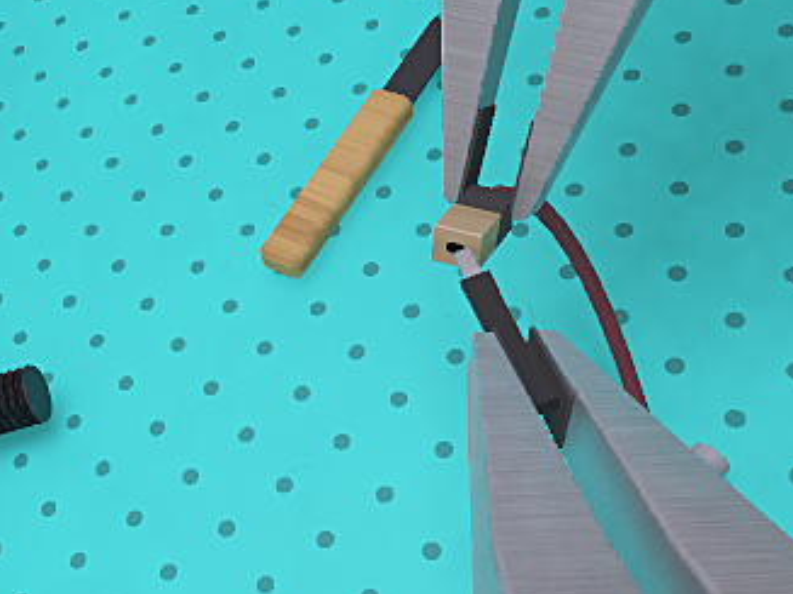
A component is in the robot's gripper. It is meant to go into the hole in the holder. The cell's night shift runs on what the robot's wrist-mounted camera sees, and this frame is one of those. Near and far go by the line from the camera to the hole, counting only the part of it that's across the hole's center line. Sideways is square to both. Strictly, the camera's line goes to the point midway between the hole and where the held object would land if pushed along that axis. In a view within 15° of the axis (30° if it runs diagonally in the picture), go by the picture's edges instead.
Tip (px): [462, 253]
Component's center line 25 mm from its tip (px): [495, 318]
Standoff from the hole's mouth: 1.0 mm
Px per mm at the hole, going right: 4.8
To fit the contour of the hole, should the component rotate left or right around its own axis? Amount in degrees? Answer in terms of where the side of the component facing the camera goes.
Can't tell exactly from this view: probably between 8° left and 28° right. A closer look or another angle would help.
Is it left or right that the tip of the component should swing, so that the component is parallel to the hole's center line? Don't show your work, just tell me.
Right
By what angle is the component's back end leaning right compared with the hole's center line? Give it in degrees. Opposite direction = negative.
30
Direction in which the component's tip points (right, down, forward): [-0.06, -0.57, 0.82]
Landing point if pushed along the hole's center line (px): [463, 251]
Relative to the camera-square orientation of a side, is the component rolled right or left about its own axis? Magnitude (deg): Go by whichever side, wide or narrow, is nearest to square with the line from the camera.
Hard to tell from this view: probably between 1° right and 37° right. A closer look or another angle would help.
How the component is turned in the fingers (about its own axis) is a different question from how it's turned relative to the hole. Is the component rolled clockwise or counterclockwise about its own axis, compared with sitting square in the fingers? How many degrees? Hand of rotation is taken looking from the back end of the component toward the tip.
Can't tell exactly from this view: probably between 7° counterclockwise and 43° counterclockwise. I'd look again from closer, or from another side.
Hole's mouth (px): [455, 248]
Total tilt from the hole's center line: 34°
